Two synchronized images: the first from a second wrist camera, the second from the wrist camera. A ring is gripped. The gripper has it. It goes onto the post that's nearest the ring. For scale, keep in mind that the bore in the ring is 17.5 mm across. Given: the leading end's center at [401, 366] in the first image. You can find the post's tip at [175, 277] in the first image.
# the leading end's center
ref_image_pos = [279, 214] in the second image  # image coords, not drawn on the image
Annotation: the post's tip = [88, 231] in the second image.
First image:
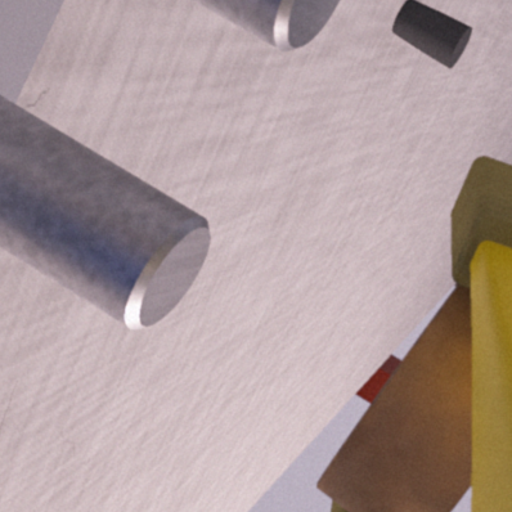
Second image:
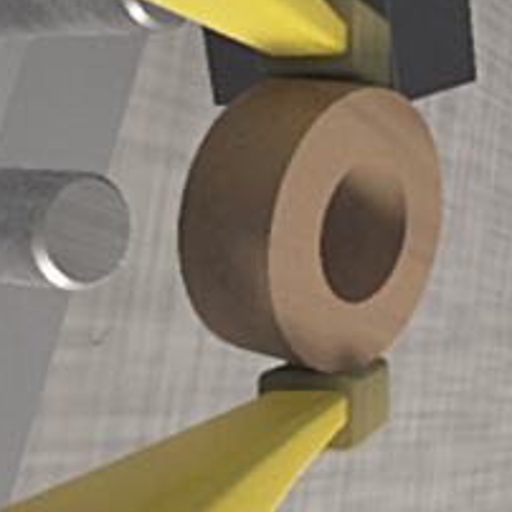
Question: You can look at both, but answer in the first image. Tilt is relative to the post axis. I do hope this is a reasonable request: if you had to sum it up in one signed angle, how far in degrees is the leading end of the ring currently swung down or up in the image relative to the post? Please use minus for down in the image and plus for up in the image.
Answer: +5°

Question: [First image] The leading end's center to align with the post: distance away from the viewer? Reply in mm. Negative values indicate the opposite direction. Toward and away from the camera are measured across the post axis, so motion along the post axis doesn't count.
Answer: -0.4

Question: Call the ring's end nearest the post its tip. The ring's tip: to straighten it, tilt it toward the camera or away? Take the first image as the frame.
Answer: Away, by 4°.
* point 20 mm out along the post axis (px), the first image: [313, 360]
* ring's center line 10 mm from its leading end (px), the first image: [469, 415]
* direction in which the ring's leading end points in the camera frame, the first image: [-0.81, -0.58, 0.08]
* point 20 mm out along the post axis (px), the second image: [201, 240]
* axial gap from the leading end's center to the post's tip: 29.4 mm
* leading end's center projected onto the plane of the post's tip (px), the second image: [109, 204]
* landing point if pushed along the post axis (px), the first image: [198, 244]
